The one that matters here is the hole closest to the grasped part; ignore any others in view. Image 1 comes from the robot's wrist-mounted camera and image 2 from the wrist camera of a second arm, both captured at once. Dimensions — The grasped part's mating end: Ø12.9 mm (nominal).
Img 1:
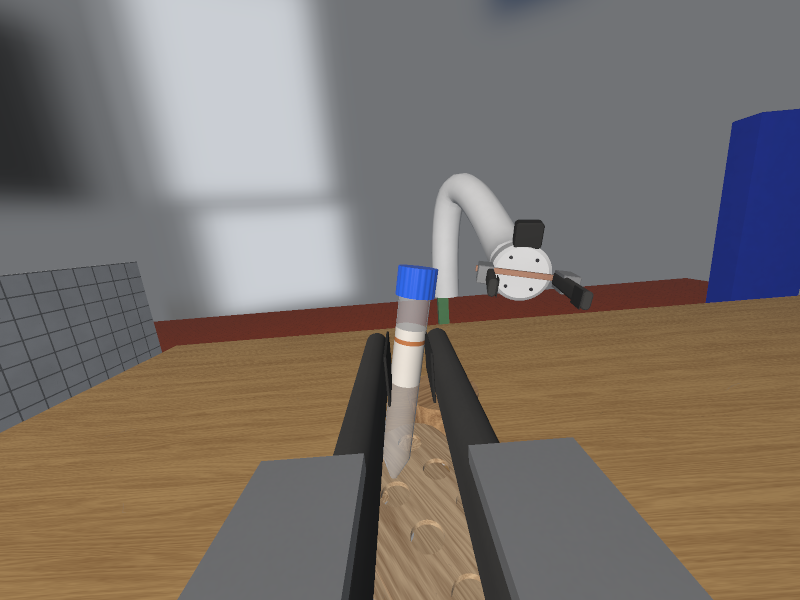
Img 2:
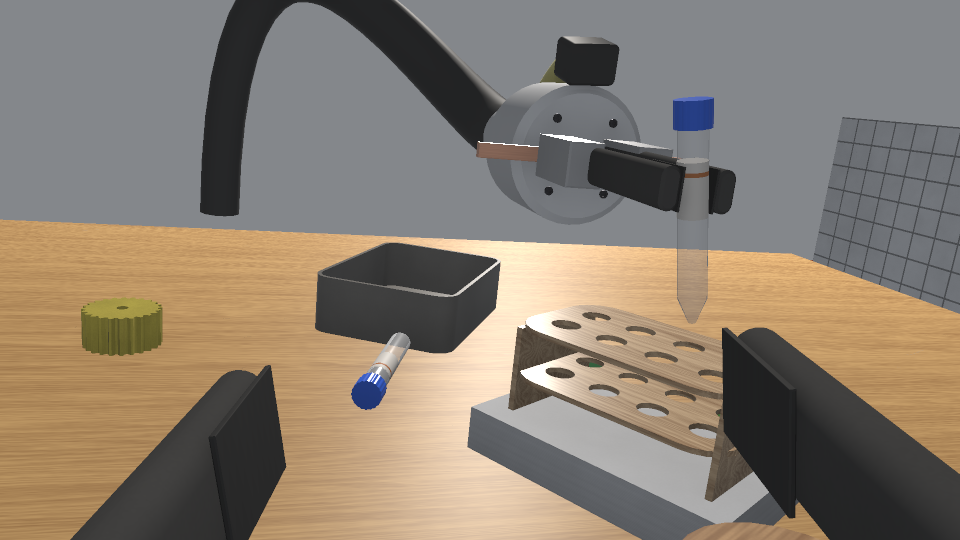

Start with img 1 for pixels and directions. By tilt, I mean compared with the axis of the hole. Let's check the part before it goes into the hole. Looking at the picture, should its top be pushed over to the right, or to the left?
Left
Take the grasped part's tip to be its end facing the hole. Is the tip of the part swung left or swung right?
It's swung left.
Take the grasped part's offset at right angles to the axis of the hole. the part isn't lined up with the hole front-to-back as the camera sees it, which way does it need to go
back, away from the camera
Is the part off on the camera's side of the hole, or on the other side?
the camera's side
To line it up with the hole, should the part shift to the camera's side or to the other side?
the other side
